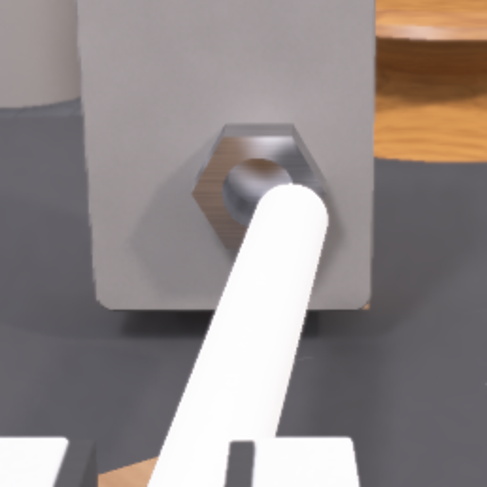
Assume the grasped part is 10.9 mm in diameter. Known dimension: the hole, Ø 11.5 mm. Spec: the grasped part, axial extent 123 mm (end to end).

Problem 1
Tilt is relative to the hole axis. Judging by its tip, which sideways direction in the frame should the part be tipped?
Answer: Left

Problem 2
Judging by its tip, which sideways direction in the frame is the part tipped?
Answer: Right

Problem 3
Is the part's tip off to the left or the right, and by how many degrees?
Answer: The right, 5°

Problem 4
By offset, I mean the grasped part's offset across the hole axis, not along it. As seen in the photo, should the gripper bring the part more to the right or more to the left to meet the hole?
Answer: It should bring it more to the left.

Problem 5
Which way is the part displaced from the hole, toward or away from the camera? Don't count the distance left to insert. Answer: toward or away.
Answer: toward

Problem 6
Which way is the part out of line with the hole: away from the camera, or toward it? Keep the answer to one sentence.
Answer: It is out of line toward the camera.
